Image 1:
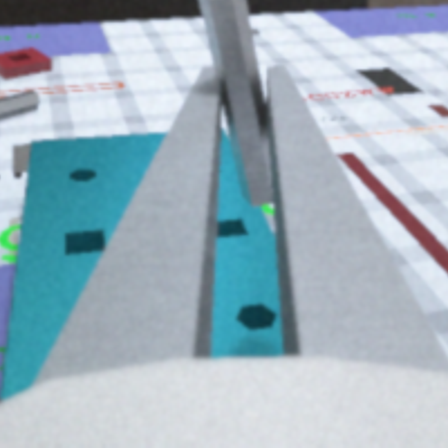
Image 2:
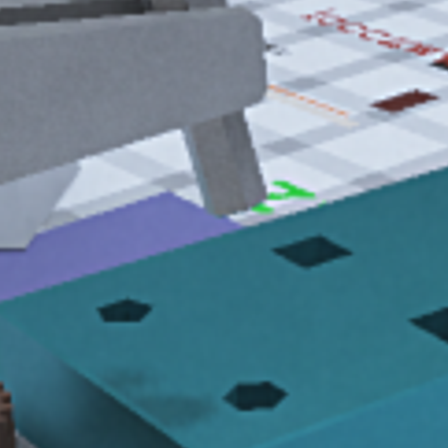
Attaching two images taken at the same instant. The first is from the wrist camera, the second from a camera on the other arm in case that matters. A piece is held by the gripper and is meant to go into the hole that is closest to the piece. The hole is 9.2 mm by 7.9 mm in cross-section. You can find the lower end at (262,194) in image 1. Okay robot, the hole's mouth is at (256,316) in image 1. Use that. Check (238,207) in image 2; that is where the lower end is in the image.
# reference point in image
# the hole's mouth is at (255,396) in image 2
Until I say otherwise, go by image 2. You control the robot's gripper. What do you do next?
Tilt the piece's upper end 13 degrees to the right and 9 degrees toward the viewer, pivoting on its lower end. Twist it 13 degrees anticlockwise, as seen from its upper end. Move the piece 0.8 mm to the right and 0.5 mm away from the viewer. Then guide it straight in.
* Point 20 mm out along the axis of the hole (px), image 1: (260,228)
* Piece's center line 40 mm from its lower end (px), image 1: (226,19)
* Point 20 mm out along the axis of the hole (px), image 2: (247,262)
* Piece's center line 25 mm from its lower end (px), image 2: (183,22)
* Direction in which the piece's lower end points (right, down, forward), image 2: [0.26, 0.92, 0.29]
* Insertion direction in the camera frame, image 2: [0.02, 0.90, 0.43]
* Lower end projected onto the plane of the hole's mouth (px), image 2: (249,398)
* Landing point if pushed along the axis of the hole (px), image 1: (257,319)
